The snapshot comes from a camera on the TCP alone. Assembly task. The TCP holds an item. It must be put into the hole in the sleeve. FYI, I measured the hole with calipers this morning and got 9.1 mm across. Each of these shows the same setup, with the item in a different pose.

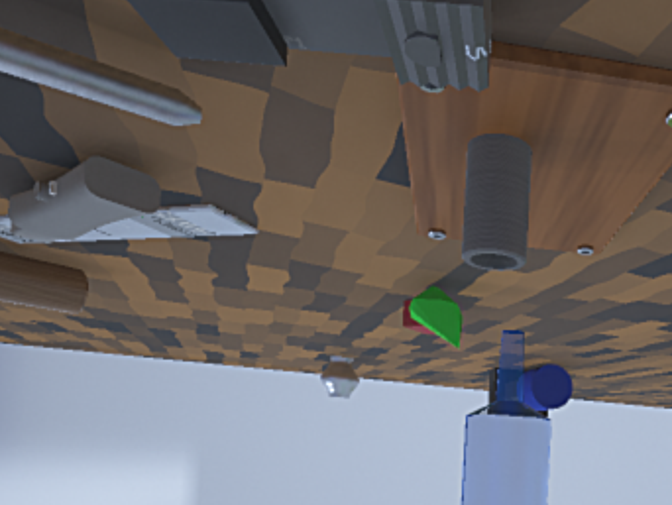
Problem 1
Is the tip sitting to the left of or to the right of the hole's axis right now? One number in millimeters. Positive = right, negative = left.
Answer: 4.3

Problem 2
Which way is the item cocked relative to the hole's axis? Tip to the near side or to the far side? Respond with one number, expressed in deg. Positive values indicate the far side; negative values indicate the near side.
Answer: 0.0

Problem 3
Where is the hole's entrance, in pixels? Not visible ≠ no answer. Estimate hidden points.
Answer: (494, 261)

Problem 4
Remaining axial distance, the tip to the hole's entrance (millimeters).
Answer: 13.1 mm

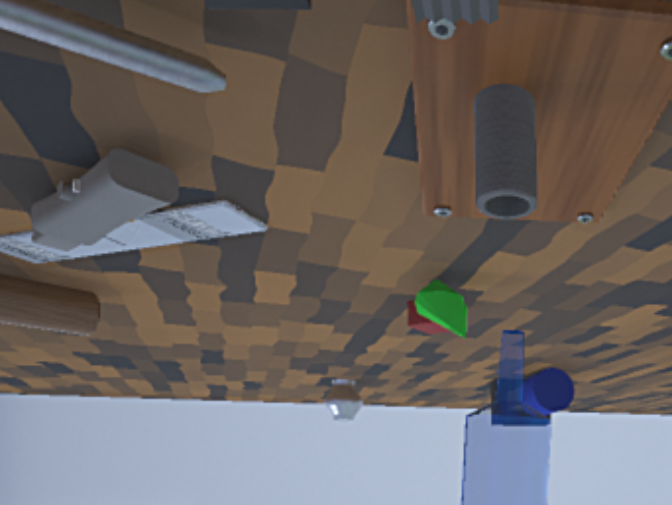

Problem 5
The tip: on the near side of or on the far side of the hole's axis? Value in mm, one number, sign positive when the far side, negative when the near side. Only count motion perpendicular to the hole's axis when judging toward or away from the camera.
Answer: -3.8

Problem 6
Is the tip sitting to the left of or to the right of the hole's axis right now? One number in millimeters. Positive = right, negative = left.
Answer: 0.6

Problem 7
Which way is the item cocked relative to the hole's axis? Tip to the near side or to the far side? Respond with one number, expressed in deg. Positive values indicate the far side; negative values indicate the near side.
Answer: -3.3

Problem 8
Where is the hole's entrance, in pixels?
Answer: (507, 206)

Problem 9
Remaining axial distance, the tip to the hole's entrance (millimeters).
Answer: 26.2 mm

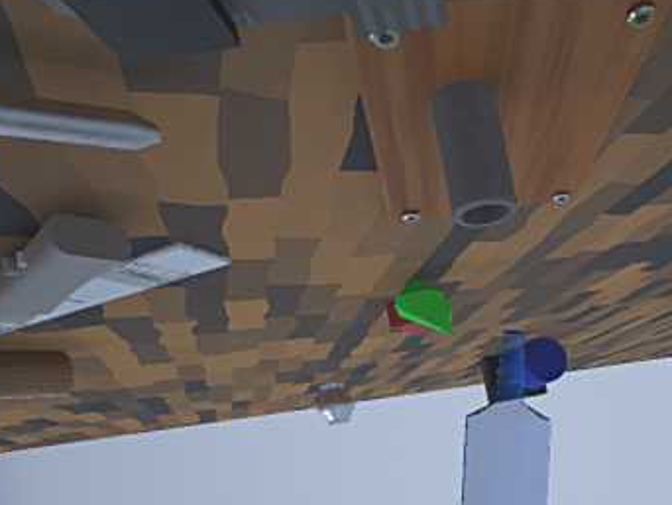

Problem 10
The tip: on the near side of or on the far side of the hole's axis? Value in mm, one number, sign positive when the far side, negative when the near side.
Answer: 2.8

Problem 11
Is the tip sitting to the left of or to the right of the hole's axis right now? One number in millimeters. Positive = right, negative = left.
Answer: 0.8

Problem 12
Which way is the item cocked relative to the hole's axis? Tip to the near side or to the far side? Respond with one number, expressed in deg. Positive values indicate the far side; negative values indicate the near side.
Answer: 1.1

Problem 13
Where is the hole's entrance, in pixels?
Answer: (485, 214)

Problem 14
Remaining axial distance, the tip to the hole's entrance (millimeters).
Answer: 21.6 mm

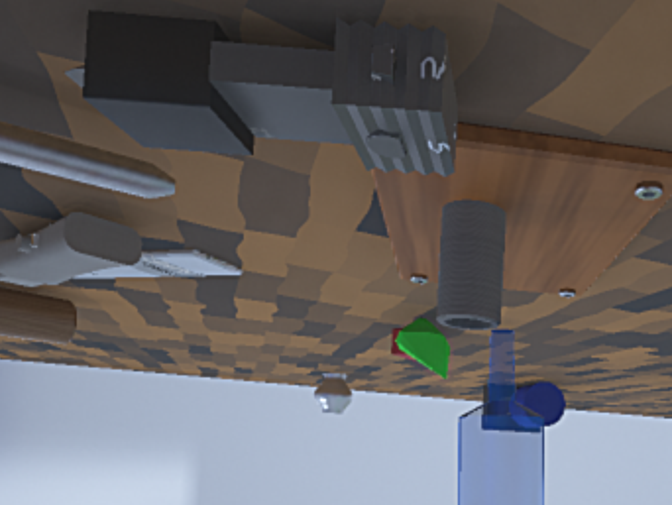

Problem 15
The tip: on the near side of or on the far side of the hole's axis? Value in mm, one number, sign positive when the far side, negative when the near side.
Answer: -2.2

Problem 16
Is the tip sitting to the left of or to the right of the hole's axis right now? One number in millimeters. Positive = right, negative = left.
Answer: 6.4

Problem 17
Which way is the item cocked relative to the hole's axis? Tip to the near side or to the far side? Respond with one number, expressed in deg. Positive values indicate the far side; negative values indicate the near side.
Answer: -0.4

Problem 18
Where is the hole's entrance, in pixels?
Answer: (468, 323)

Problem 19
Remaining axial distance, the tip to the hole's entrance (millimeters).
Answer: 1.4 mm

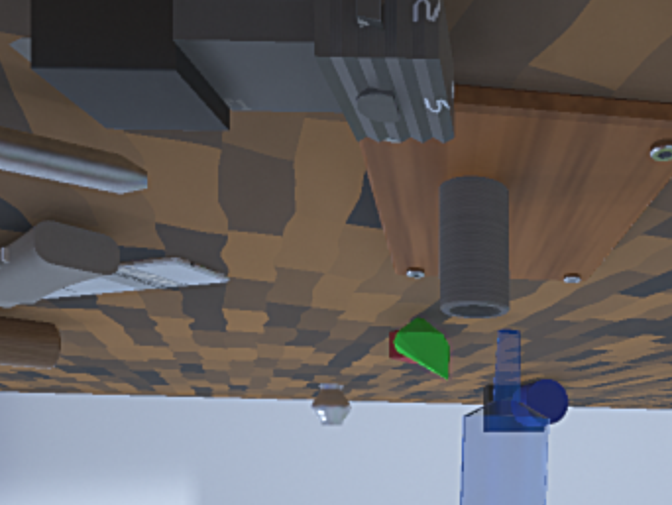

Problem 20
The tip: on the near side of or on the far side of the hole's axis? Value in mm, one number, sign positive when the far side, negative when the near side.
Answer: 6.7

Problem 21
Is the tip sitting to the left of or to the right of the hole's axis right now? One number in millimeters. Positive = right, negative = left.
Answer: 6.1

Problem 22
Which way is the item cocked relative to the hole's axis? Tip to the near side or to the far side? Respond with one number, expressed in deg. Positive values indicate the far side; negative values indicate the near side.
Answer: -0.8

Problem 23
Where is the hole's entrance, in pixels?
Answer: (475, 311)

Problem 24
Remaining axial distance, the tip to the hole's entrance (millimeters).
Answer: 2.2 mm

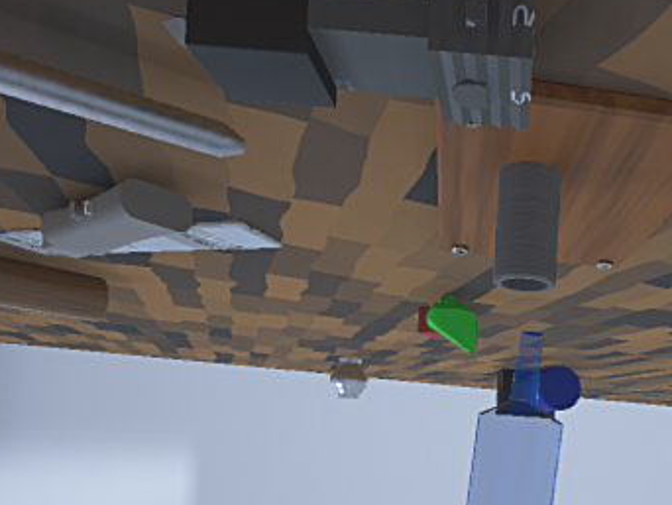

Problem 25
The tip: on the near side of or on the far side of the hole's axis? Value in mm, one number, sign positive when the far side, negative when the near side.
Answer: -3.7

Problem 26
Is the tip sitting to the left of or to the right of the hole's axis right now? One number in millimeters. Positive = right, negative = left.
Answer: 2.0

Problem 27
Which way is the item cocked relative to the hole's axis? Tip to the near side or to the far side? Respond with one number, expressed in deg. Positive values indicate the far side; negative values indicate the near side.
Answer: -0.3

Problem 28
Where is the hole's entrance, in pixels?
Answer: (524, 285)

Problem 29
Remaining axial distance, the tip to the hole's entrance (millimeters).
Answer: 10.0 mm
